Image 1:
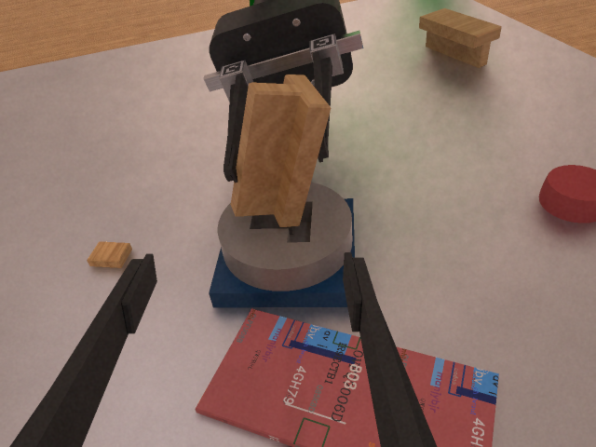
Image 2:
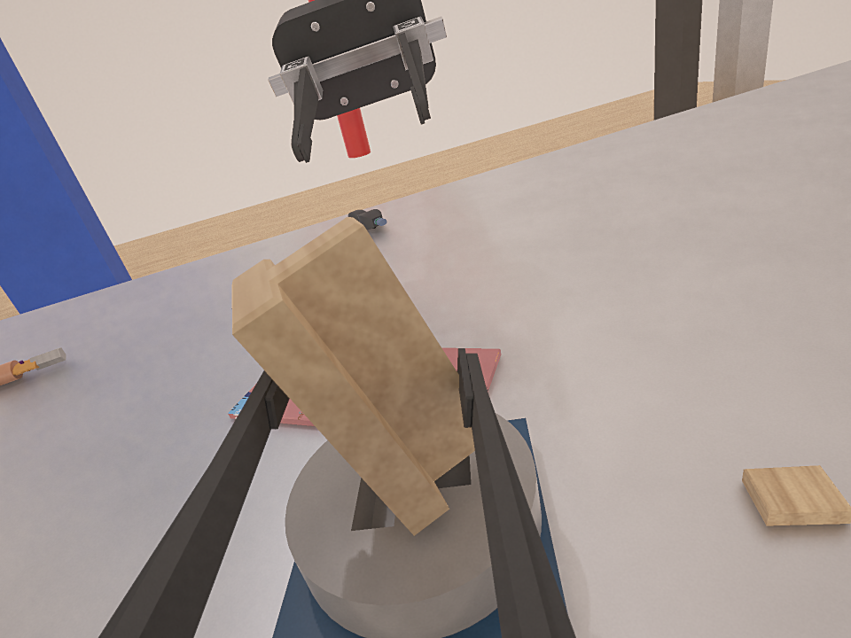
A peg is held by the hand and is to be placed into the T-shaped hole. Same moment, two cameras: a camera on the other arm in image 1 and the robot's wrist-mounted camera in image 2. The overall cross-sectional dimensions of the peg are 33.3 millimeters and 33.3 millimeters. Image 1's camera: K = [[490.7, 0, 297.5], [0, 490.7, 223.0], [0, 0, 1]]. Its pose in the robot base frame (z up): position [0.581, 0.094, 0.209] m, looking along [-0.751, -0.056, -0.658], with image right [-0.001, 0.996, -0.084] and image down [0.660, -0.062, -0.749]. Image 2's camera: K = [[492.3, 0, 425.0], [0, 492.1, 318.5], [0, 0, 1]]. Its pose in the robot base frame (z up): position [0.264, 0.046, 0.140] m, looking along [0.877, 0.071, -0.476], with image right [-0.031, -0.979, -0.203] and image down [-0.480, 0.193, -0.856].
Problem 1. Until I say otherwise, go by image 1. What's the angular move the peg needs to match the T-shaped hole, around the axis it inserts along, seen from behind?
24 degrees clockwise
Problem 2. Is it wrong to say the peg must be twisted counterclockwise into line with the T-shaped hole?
Yes
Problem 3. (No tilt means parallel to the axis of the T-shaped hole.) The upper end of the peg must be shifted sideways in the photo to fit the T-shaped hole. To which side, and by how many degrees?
Left, 17°
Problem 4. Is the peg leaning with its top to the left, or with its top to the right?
Top to the right
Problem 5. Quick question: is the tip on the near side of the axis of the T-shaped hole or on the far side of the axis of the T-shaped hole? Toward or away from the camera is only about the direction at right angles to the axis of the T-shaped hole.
Far side
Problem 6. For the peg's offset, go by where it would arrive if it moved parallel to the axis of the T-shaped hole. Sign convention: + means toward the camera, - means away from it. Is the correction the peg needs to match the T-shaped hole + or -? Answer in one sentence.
The correction is +.
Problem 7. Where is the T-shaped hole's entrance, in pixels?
(280, 221)
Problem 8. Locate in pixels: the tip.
(261, 210)
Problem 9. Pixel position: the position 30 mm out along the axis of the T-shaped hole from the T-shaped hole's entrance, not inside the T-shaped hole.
(274, 178)
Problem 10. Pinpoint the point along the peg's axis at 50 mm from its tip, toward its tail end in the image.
(277, 131)
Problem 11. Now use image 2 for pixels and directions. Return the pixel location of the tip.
(444, 461)
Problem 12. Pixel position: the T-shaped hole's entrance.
(414, 476)
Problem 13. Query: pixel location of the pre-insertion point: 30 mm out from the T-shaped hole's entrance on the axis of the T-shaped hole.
(391, 399)
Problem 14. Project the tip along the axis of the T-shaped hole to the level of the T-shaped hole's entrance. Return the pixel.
(448, 477)
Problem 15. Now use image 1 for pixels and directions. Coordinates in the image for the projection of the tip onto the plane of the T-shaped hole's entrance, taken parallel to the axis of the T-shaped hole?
(263, 219)
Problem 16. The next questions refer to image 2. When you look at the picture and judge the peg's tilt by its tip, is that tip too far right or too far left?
The tip is too far right.
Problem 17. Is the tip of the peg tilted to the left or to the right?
The tip is tilted to the right.
